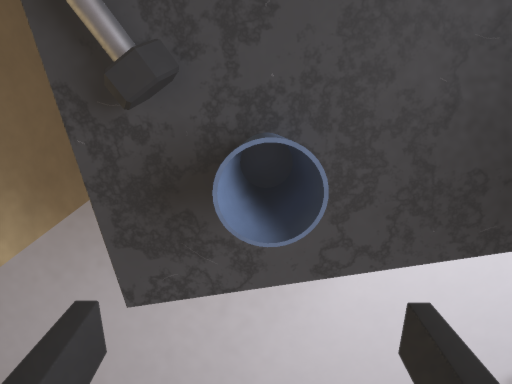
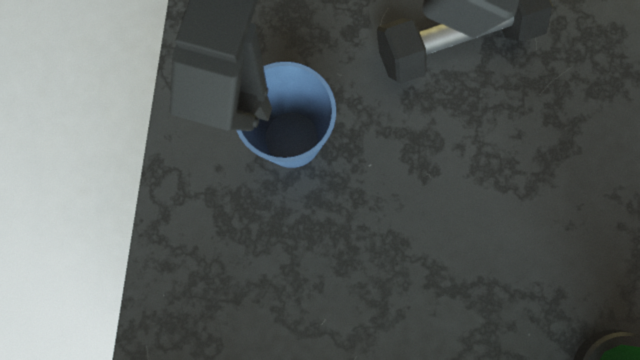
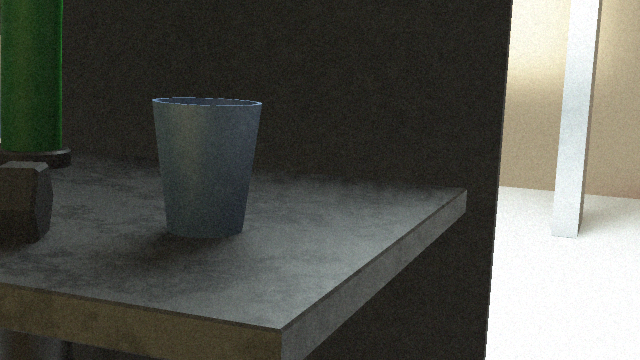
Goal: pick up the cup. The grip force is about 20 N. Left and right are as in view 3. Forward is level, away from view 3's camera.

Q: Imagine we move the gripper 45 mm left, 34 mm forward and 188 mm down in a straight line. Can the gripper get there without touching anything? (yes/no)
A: yes
